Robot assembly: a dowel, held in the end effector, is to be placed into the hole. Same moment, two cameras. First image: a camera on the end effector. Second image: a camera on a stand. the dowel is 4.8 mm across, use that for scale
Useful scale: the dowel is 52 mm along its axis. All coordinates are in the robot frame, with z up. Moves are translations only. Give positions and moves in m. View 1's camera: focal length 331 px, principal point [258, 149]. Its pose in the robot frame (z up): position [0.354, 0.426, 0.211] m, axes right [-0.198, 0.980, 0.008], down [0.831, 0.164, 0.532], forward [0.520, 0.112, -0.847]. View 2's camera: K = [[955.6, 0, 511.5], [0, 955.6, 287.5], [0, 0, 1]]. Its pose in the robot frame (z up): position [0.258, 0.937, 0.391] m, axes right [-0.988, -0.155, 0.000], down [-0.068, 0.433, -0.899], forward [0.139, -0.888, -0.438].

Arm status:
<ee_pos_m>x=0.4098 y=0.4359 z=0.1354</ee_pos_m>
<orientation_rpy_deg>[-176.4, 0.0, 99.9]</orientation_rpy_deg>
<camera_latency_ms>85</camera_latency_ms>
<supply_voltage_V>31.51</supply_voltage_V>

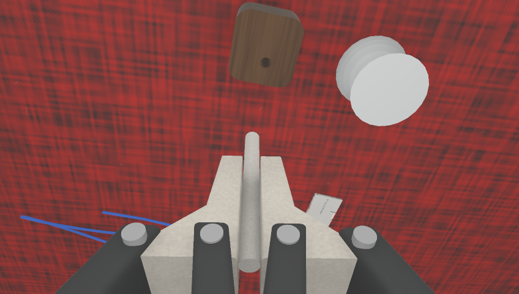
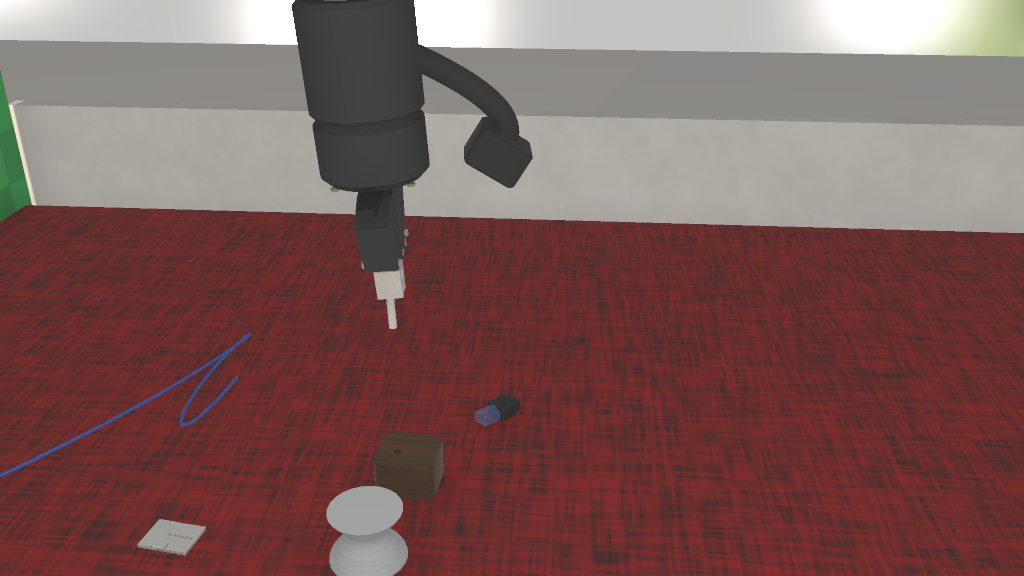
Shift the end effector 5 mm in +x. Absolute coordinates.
x=0.4148 y=0.4359 z=0.1354

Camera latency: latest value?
85 ms

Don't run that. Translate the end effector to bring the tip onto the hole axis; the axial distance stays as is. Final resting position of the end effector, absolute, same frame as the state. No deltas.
x=0.4097 y=0.4430 z=0.1354
